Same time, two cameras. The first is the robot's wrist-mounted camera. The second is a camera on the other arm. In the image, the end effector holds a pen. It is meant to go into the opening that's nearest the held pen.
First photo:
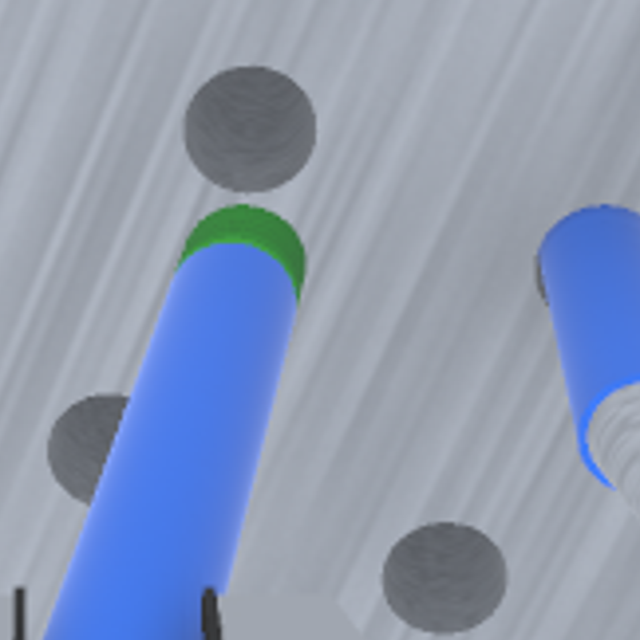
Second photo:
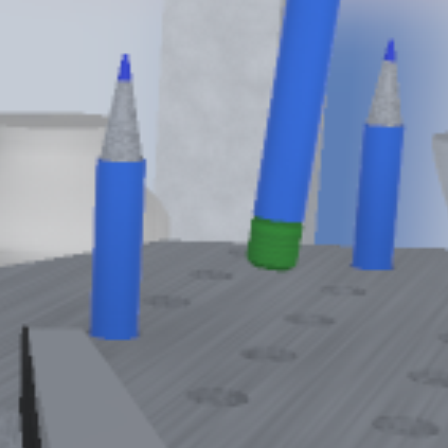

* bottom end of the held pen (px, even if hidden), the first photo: (245, 258)
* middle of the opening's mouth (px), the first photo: (250, 130)
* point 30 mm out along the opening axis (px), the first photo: (243, 268)
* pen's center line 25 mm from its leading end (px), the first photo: (204, 393)
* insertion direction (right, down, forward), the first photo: [0.08, -0.43, 0.90]
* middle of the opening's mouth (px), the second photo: (267, 354)
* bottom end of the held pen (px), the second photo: (270, 266)
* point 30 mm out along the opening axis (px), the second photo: (279, 183)
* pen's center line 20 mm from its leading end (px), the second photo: (288, 153)
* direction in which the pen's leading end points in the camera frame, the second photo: [-0.10, 0.96, 0.25]
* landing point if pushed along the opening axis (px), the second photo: (264, 347)
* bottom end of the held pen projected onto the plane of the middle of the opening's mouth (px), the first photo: (248, 192)

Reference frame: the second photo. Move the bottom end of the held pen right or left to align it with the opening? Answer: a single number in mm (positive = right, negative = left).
+1

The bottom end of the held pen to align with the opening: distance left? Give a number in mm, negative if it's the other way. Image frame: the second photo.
-1

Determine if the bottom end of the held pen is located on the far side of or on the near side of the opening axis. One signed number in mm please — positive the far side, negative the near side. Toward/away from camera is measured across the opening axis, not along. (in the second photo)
+5

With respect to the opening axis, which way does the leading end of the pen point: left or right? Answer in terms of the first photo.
right

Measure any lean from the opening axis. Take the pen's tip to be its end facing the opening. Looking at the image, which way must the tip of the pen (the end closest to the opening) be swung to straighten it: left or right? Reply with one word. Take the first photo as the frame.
left
